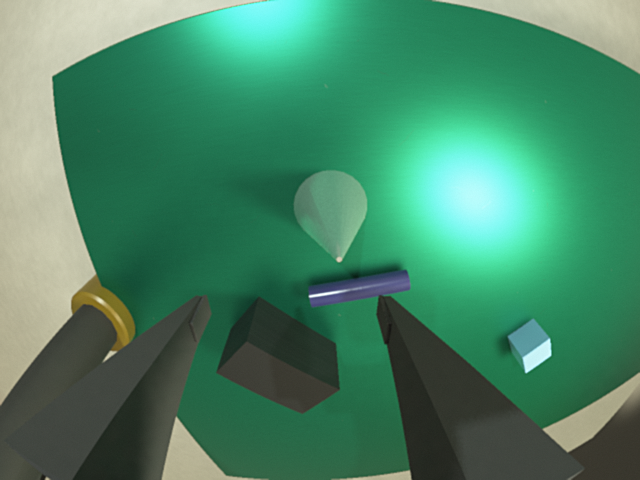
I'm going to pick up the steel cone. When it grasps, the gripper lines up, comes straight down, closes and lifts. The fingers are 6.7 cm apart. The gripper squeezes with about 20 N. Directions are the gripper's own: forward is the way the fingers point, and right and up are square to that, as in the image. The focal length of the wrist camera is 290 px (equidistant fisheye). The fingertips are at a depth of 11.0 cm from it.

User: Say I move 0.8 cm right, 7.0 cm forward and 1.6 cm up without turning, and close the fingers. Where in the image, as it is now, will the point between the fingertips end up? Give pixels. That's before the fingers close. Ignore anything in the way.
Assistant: [313, 208]

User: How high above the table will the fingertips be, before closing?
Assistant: 5.9 cm

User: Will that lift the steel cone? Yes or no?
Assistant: No

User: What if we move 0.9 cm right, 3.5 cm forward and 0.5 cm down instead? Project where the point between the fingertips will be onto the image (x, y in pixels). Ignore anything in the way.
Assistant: [315, 271]

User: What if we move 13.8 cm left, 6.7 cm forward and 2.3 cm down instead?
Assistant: [117, 267]

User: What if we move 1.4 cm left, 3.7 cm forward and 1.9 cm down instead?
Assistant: [271, 293]

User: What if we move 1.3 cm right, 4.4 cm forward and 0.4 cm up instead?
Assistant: [322, 246]

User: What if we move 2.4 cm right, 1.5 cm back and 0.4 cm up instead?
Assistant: [358, 323]

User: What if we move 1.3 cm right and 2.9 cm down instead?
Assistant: [325, 356]

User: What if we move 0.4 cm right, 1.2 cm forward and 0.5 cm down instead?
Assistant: [304, 297]

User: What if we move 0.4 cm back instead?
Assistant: [290, 312]
